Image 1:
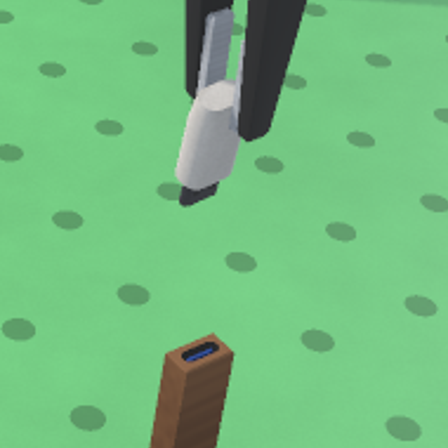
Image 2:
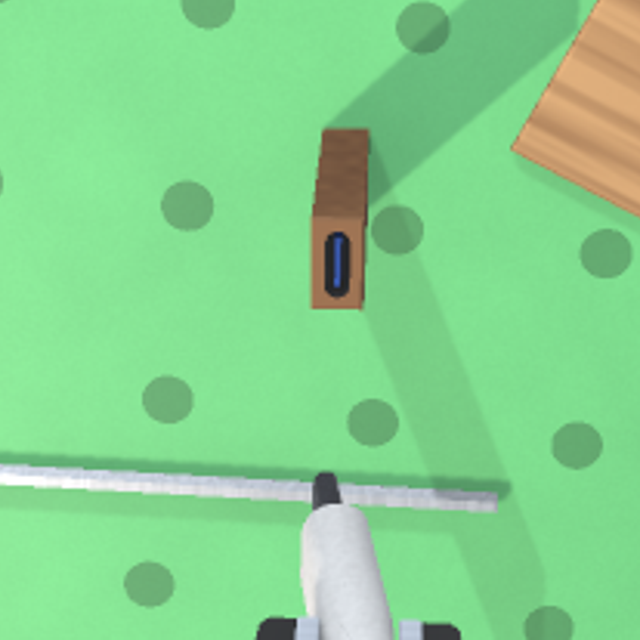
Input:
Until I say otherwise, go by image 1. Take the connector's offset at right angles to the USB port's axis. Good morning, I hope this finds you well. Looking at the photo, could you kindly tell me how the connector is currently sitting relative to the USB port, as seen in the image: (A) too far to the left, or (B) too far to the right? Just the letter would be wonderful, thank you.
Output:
A

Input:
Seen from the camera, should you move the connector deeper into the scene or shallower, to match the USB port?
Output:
Deeper

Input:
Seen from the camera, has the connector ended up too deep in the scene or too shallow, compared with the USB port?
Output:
Too shallow

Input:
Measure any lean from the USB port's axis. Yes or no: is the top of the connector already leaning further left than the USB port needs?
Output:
no

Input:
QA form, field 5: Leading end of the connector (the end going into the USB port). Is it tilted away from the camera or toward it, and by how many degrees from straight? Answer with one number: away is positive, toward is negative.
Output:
12°
